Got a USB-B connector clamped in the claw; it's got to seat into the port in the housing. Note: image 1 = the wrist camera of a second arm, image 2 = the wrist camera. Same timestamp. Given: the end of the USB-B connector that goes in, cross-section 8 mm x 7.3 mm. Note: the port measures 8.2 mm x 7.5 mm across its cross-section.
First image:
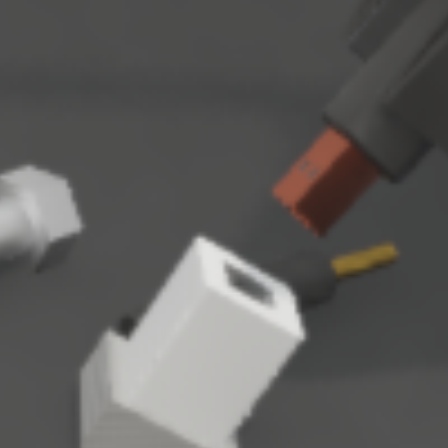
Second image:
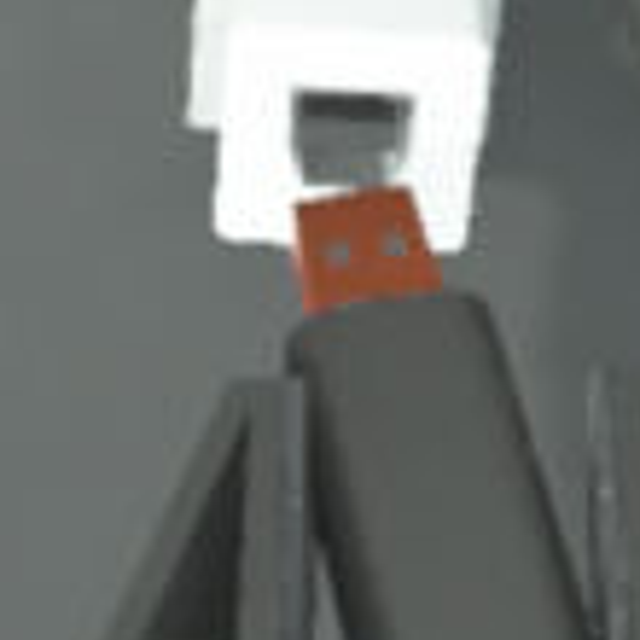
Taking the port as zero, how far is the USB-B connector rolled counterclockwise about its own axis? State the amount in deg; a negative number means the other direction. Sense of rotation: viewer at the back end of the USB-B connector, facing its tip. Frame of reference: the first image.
7

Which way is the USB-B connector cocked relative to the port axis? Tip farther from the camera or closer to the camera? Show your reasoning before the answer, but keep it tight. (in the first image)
If it were straight, the USB-B connector would be seen about 76° from end-on
It's seen about 91° from end-on
Its back end leans 91 - 76 = 15° farther from the camera, so its tip points closer to the camera
Answer: closer

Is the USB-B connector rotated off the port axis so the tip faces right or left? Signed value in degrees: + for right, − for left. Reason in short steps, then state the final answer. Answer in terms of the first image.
Tip at (297, 217)
10 mm back along its center line: (347, 162)
If it were straight, that would be at (339, 157)
The difference has a component of 9.9 px right
At about 7.29 px/mm, that's 9.9 / 7.29 = 1.4 mm
Its back end leans asin(1.4 / 10) = 8° that way, so its tip points left
Answer: -8

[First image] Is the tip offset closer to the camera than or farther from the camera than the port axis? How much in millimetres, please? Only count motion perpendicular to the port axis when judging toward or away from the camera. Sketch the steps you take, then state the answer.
The first image: tip at (297, 217), port at (249, 286)
The second image: tip at (351, 229), port at (349, 140)
Let g be the gap along the axis, d the offset away from the first image's camera, and s the offset to the right in the first image
s ≈ -0.1 mm
In the first image it looks 11.6 mm out along the axis: 0.96 g + 0.29 d = 11.6
In the second image it looks 0.1 mm across the axis (right is positive): 0.92 d - 0.39 s = 0.1
Solving: g = 12.1 mm, d = 0.1 mm
Answer: 0.1 mm farther

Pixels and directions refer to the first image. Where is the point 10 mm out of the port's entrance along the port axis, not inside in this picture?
(289, 229)

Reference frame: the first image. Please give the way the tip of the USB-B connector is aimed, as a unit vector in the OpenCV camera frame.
[-0.67, 0.71, 0.21]

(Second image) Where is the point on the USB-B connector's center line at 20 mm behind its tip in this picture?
(414, 456)

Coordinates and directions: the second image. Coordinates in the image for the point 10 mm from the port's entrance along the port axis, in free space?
(349, 214)

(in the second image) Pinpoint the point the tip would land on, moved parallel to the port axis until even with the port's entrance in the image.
(350, 139)

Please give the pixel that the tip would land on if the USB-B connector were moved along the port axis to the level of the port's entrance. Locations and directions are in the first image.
(249, 286)
